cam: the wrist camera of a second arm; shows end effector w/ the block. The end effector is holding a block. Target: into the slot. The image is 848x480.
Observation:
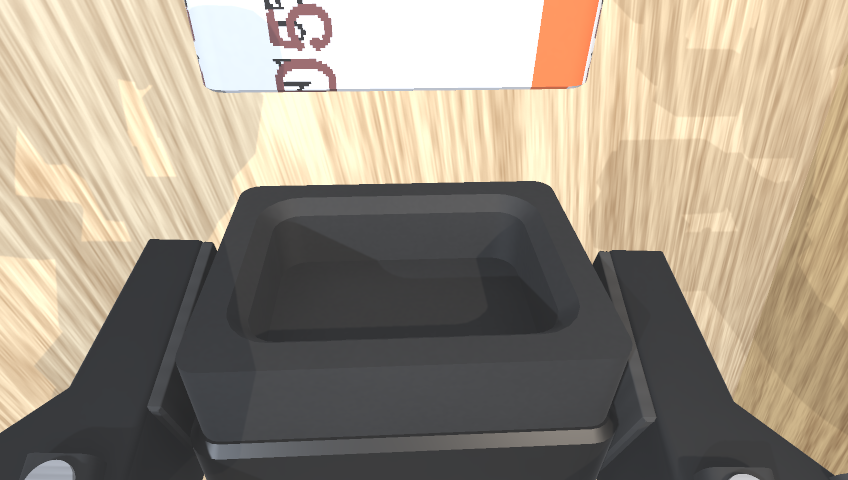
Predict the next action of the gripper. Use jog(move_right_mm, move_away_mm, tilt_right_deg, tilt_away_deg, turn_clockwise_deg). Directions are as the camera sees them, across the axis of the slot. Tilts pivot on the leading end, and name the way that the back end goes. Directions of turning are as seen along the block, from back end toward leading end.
jog(0.7, -0.3, 0, 0, 0)
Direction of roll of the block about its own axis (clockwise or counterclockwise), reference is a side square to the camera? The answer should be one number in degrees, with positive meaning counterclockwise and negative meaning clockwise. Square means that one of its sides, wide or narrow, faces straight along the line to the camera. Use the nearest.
1
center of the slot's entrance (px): (402, 254)
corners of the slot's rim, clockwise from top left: (274, 205), (520, 200), (570, 320), (238, 330)
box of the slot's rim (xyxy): [238, 200, 570, 330]
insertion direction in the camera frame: [-0.01, 0.80, 0.59]
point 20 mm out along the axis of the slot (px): (402, 108)
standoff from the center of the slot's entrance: 25.7 mm
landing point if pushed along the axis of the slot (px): (397, 253)
